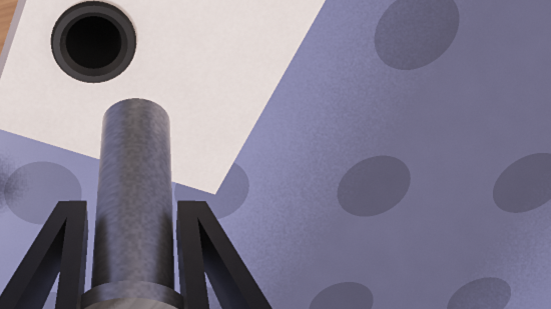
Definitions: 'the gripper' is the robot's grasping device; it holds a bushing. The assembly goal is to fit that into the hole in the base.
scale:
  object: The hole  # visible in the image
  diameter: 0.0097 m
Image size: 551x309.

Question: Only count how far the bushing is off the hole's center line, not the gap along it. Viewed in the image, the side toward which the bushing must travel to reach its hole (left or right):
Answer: Left

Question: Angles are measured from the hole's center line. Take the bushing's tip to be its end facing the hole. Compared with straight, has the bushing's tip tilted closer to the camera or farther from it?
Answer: Closer to the camera.

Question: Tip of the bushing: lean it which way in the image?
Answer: Left

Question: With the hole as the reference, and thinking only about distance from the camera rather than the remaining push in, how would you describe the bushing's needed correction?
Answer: Closer to the camera

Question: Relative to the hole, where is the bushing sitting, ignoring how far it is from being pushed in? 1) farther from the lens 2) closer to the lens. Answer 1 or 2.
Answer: 1
